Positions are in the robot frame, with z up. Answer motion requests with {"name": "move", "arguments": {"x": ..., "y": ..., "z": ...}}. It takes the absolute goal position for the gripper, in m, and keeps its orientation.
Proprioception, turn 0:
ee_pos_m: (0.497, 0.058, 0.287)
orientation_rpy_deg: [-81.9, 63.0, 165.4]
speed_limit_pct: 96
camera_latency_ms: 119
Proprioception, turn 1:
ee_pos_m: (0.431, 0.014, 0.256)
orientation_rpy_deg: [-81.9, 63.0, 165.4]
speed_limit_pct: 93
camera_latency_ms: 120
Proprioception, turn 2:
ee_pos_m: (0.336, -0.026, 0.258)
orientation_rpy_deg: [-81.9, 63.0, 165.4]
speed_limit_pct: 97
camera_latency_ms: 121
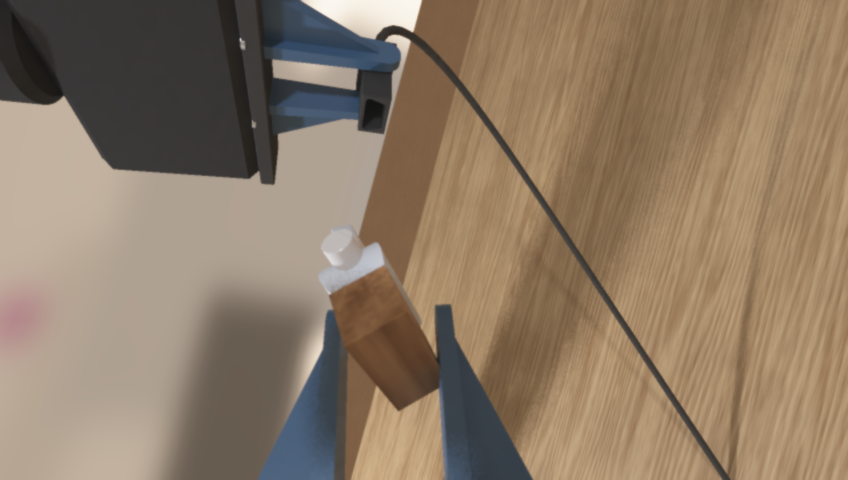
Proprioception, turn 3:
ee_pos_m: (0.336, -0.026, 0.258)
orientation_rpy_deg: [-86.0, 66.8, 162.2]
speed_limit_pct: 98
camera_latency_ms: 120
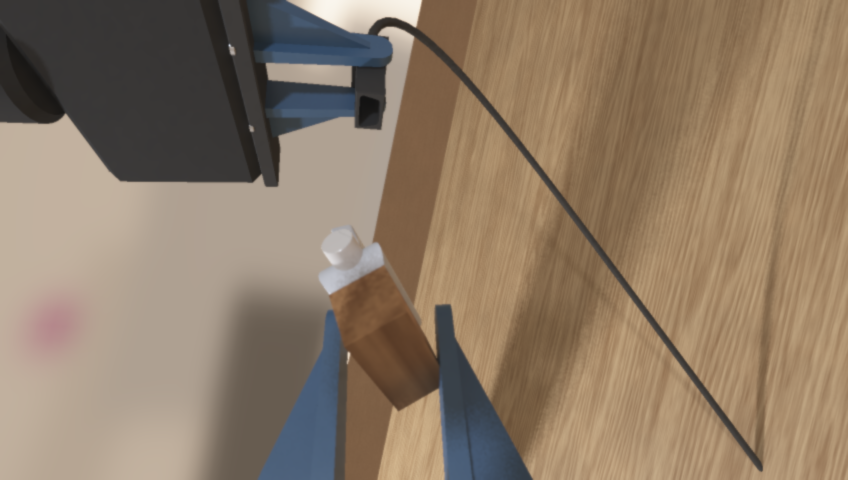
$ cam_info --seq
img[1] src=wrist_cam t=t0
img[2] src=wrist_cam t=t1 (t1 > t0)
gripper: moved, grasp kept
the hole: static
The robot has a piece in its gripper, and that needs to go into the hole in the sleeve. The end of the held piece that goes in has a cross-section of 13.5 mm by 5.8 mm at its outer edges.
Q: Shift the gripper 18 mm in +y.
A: {"name": "move", "arguments": {"x": 0.336, "y": -0.008, "z": 0.258}}
